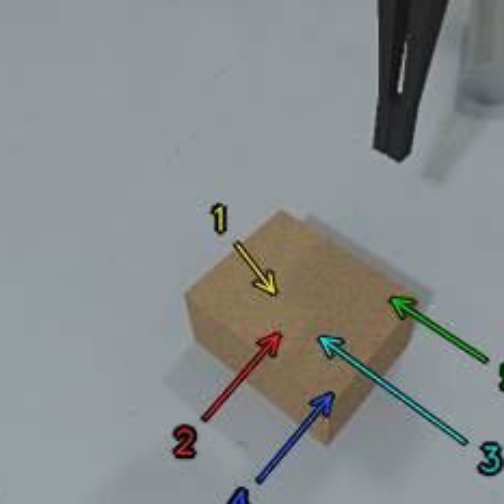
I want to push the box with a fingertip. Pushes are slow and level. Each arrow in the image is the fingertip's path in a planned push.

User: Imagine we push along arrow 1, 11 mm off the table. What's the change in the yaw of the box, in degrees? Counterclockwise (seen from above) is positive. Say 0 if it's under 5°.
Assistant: 0
